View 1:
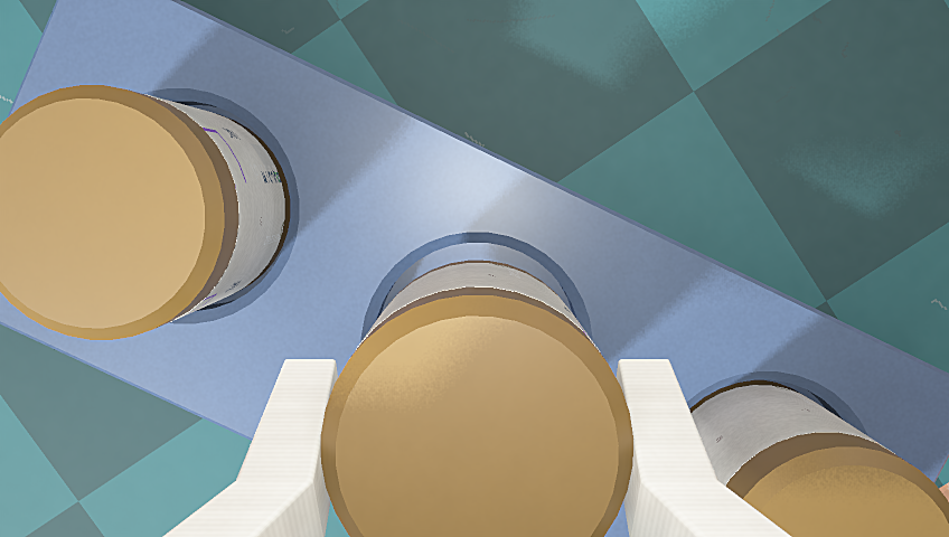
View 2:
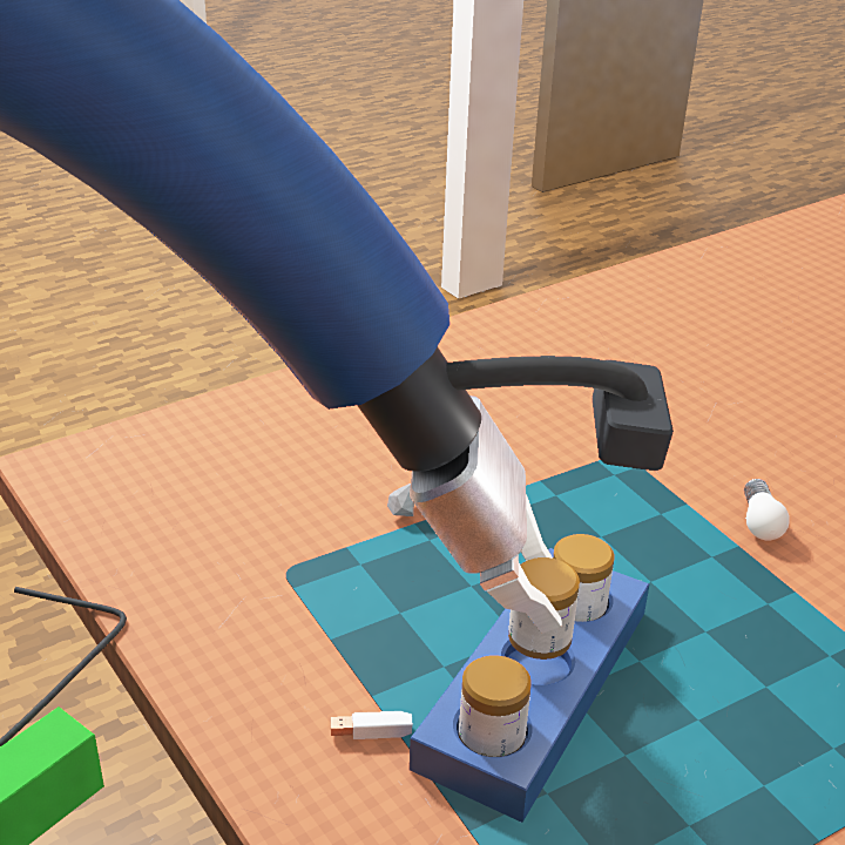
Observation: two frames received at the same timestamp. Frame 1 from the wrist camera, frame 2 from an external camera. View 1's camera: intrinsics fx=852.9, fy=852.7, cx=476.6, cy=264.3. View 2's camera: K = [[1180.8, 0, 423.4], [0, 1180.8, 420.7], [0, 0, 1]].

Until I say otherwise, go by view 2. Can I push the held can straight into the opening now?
Yes. It's lined up and straight, so slide it straight in.
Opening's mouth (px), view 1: (476, 347)
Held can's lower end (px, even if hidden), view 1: (477, 365)
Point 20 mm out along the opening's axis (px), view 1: (476, 372)
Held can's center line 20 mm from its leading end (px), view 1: (477, 396)
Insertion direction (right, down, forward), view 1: [0.00, -0.09, 1.00]
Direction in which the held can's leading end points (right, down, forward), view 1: [0.00, -0.10, 1.00]
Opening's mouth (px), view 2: (538, 657)
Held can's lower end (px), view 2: (539, 639)
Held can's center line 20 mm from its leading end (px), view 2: (542, 612)
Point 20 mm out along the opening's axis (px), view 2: (541, 631)
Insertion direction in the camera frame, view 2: [-0.03, 0.83, 0.55]
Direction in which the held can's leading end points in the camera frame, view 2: [-0.03, 0.83, 0.55]
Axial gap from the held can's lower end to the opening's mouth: 14 mm
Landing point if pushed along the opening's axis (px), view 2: (537, 657)
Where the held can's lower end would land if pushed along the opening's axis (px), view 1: (477, 349)
